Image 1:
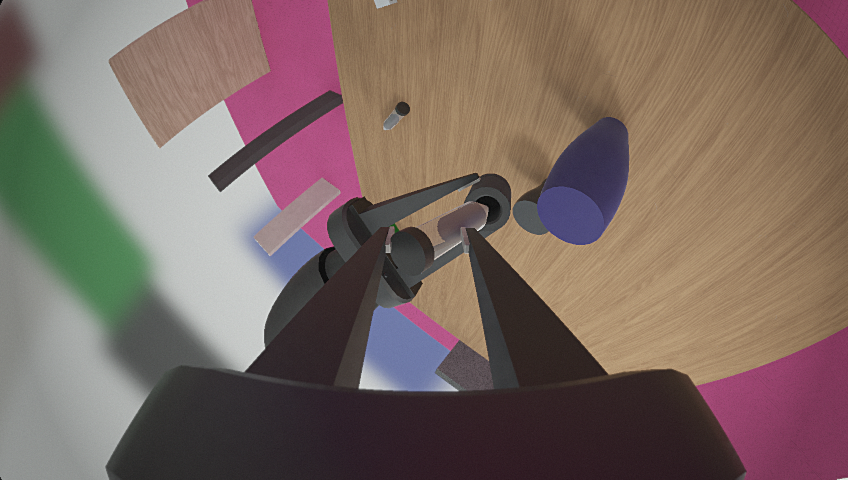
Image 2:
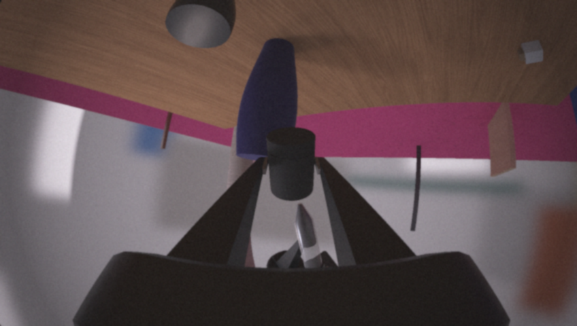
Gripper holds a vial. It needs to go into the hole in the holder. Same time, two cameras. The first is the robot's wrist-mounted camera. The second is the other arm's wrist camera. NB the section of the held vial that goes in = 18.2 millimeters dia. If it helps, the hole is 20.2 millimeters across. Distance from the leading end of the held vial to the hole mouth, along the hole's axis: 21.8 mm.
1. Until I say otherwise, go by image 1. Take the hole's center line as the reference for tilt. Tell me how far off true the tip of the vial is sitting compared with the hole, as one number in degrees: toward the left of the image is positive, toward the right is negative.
-22°
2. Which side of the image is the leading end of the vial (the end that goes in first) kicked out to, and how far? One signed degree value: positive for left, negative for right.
-22°
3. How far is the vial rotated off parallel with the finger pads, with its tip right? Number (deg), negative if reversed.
37
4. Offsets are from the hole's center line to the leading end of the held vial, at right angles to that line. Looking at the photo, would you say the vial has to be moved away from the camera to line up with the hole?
Yes
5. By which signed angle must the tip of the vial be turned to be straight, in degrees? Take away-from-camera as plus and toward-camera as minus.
+4°
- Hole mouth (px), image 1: (486, 209)
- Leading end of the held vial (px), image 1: (485, 208)
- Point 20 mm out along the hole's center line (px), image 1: (484, 219)
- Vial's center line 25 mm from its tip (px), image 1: (465, 220)
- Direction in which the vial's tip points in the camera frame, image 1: [0.61, -0.34, 0.72]
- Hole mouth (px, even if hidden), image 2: (291, 187)
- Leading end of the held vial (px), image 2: (299, 203)
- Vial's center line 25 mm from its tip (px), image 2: (305, 227)
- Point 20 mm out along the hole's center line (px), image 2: (292, 206)
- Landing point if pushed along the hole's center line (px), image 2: (299, 184)
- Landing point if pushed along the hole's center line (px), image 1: (488, 199)
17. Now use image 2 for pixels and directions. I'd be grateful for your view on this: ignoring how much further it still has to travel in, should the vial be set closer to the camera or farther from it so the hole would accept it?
closer
